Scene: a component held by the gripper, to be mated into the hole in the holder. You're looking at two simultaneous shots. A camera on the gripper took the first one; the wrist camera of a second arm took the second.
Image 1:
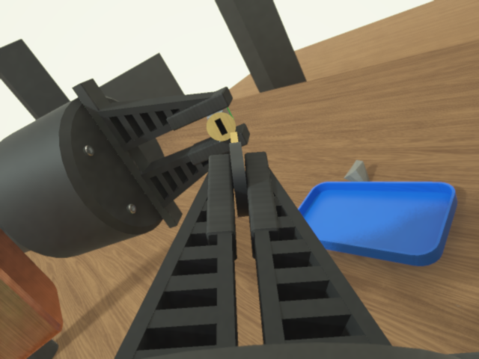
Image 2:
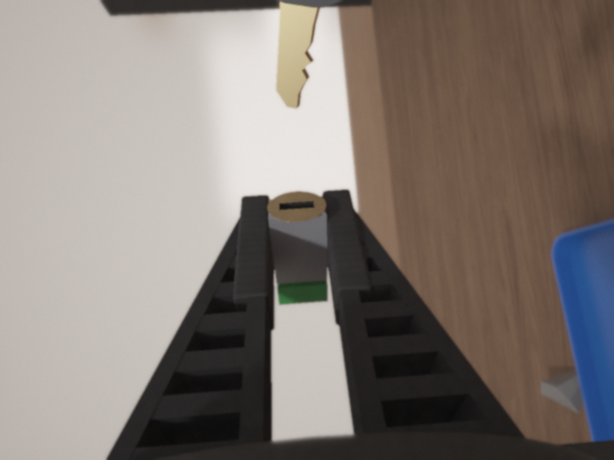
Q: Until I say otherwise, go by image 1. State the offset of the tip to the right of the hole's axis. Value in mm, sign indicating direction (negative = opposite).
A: 5.5
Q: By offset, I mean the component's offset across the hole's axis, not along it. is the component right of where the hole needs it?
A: yes
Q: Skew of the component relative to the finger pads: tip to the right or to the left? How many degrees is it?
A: 2° left
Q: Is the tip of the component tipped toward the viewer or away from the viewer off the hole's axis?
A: toward
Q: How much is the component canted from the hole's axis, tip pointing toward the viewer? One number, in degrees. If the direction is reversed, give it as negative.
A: 8
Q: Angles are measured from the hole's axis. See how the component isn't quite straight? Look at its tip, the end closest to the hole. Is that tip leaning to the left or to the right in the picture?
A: Left
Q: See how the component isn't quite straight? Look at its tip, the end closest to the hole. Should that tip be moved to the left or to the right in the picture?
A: Right
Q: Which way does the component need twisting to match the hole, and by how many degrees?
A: Counterclockwise, 20°
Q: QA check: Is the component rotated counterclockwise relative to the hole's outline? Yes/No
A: No
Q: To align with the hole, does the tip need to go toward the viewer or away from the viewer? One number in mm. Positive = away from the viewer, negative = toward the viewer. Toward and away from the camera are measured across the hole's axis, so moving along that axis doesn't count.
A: 1.9
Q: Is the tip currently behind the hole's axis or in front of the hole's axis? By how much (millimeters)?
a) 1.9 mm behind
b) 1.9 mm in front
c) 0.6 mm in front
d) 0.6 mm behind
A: b
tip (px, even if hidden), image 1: [233, 137]
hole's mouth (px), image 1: [221, 126]
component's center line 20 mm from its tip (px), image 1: [237, 163]
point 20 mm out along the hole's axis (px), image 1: [219, 141]
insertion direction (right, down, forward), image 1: [-0.03, -0.43, 0.90]
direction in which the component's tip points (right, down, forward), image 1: [-0.07, -0.55, 0.83]
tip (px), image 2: [293, 106]
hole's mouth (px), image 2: [296, 205]
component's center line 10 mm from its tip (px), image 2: [297, 55]
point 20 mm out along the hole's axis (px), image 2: [290, 119]
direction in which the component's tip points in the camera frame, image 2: [-0.10, 0.81, 0.58]
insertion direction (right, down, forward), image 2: [0.05, 0.82, 0.57]
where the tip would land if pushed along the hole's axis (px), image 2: [299, 192]
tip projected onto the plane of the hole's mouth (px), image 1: [233, 123]
